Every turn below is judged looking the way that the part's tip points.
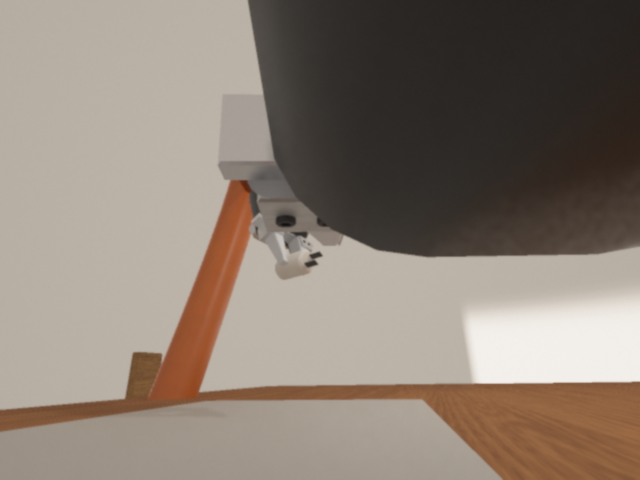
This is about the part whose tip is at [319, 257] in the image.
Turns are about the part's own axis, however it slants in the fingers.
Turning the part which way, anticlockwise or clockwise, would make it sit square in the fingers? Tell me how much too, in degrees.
26° clockwise

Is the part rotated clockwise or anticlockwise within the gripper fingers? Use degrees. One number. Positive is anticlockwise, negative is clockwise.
26
